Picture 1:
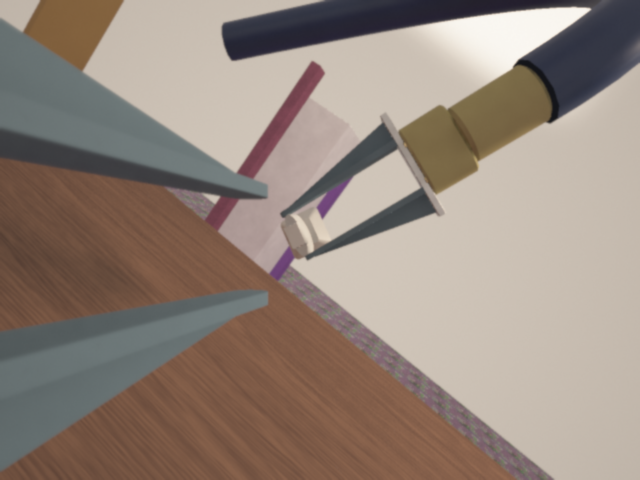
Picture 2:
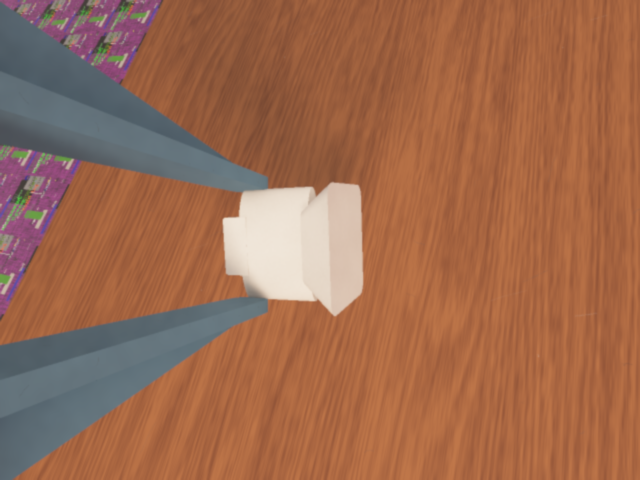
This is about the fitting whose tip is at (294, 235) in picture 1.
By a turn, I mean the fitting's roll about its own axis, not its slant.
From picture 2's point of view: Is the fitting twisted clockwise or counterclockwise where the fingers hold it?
Counterclockwise
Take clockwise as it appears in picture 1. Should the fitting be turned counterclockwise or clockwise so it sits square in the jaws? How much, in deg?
Counterclockwise, 6.1°
